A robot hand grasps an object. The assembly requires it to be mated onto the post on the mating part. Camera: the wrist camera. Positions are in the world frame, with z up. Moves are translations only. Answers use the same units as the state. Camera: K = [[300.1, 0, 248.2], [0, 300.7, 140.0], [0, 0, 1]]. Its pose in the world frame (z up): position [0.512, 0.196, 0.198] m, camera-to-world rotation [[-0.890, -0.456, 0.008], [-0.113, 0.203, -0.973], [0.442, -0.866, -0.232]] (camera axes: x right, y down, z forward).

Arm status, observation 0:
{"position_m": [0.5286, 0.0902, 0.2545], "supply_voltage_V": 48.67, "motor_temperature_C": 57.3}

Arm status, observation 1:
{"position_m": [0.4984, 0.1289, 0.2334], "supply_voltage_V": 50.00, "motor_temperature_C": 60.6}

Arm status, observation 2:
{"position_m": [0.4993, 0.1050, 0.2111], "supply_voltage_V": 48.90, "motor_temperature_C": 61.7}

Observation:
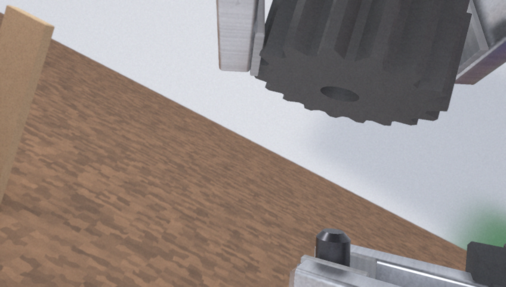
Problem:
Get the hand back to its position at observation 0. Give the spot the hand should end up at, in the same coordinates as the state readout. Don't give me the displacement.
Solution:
[0.5286, 0.0902, 0.2545]
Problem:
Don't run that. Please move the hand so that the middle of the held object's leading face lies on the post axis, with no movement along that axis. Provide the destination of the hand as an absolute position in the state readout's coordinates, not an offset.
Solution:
[0.4994, 0.1037, 0.2107]
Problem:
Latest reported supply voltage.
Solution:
48.90 V
